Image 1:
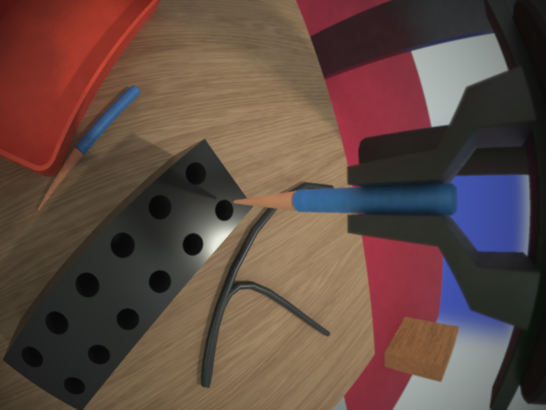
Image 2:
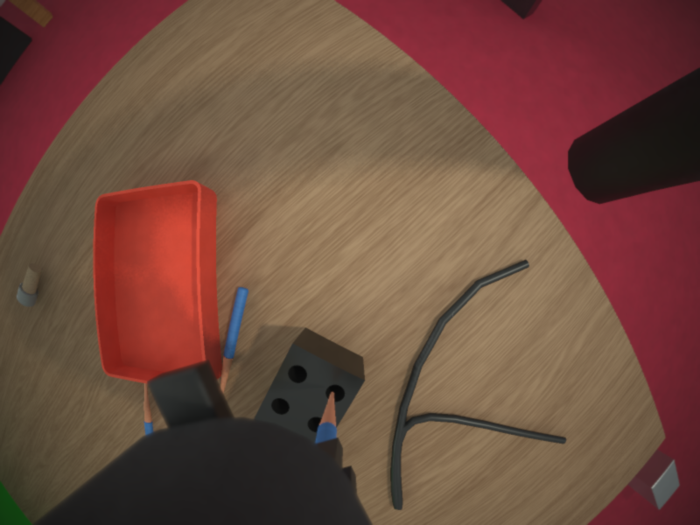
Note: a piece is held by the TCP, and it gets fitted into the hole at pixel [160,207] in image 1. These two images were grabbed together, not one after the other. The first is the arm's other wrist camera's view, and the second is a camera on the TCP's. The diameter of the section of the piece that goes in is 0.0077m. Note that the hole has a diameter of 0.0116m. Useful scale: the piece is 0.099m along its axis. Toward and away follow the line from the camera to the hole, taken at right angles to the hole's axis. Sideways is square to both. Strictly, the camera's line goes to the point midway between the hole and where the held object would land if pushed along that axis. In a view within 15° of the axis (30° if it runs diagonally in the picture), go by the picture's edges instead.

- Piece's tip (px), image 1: [234, 201]
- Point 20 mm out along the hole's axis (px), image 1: [173, 207]
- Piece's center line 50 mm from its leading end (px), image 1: [313, 200]
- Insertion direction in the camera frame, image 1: [-0.66, 0.01, 0.75]
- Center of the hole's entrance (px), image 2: [280, 406]
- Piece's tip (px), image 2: [332, 393]
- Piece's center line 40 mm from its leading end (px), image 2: [327, 426]
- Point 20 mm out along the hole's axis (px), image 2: [272, 420]
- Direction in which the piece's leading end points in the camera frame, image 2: [0.00, 0.01, 1.00]
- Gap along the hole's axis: 9.7 mm
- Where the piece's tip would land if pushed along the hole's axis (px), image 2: [333, 386]
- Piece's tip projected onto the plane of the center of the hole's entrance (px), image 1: [225, 202]

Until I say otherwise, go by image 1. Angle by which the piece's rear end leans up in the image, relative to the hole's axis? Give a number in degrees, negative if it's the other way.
0

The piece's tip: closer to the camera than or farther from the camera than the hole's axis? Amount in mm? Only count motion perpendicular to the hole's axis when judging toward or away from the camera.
Farther, 36.2 mm

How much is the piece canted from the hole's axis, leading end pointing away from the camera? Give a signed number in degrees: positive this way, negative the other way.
-1

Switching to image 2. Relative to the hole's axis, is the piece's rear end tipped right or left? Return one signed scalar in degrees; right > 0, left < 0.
+1
